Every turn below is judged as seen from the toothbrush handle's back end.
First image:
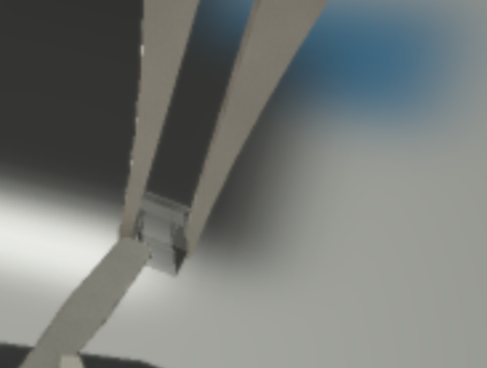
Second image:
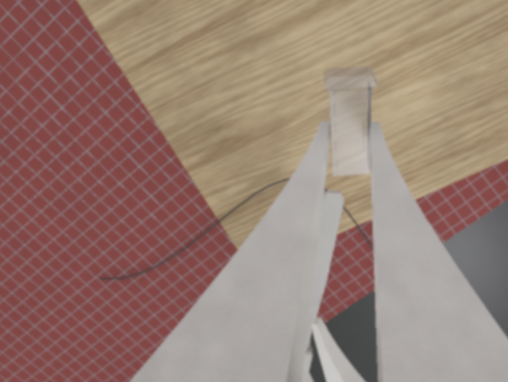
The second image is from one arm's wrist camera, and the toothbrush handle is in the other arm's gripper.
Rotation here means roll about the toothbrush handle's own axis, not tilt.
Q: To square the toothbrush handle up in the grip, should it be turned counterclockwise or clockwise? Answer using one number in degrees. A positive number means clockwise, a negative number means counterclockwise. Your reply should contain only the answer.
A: -18
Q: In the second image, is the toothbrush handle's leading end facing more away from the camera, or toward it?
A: toward
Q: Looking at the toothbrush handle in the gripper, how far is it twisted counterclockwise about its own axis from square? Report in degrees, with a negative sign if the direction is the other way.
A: -18
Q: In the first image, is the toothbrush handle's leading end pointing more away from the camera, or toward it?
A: away
